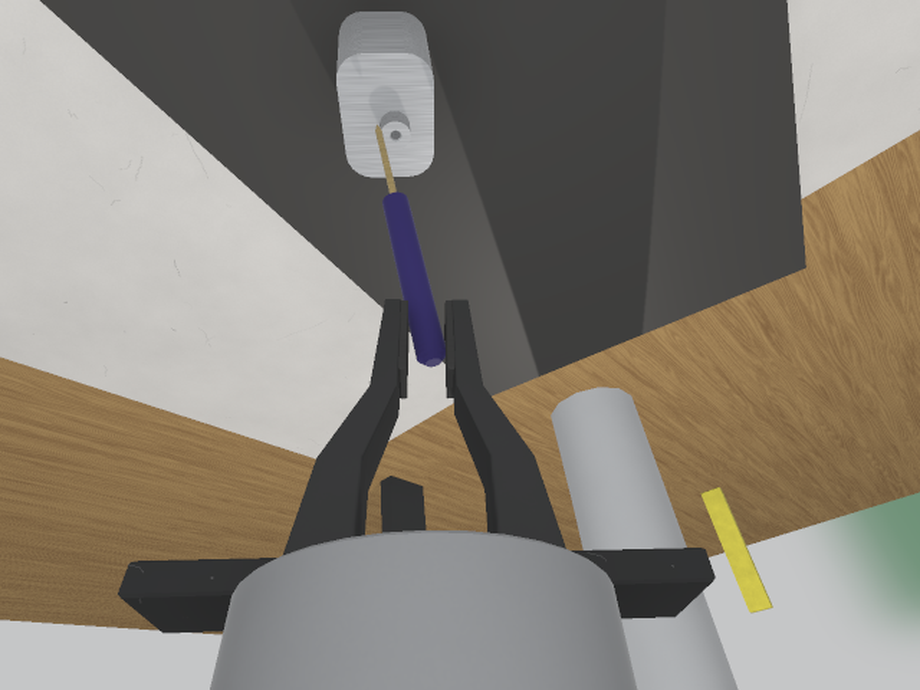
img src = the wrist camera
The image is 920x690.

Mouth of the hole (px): (395, 135)
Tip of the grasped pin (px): (377, 124)
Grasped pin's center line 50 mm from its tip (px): (401, 229)
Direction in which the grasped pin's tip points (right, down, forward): [-0.23, -0.84, 0.49]
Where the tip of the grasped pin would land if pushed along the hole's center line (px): (376, 121)
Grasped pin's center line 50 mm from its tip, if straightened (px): (380, 214)
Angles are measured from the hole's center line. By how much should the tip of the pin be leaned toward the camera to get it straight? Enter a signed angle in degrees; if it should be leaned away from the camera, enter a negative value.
-7°
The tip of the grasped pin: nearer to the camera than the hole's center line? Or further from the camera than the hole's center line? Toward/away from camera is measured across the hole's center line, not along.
Nearer
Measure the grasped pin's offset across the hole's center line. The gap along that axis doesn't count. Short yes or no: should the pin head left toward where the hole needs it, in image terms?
No
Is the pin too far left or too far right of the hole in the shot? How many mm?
Left, 6.4 mm
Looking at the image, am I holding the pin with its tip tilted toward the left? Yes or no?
Yes
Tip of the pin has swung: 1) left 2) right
1
